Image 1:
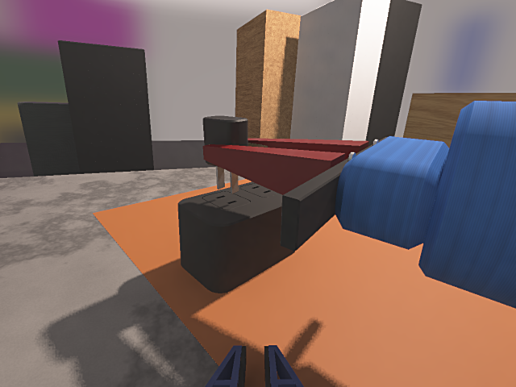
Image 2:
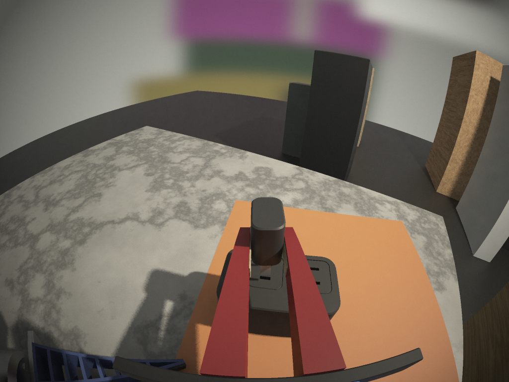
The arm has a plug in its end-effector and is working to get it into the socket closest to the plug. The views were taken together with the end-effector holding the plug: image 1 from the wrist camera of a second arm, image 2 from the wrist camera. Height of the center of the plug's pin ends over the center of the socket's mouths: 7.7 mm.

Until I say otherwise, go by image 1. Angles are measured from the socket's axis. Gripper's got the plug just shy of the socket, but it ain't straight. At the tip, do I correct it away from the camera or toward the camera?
Toward
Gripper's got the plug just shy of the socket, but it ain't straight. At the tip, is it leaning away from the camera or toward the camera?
Away
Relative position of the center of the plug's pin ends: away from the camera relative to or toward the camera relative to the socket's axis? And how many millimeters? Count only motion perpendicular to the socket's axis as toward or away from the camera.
3 mm toward
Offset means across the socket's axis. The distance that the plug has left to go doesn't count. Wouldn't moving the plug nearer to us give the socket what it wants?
No
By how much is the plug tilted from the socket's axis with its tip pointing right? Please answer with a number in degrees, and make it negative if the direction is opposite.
3
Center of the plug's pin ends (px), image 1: x=227, y=190
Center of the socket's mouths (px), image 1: x=226, y=199
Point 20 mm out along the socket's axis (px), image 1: x=226, y=172
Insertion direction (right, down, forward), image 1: [-0.05, 0.95, 0.31]
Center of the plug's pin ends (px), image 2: x=265, y=267
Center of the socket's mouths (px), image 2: x=266, y=270
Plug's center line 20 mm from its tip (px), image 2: x=266, y=247
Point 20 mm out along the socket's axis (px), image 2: x=268, y=252
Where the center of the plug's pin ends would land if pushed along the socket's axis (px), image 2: x=264, y=273
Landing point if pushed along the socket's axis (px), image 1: x=227, y=200
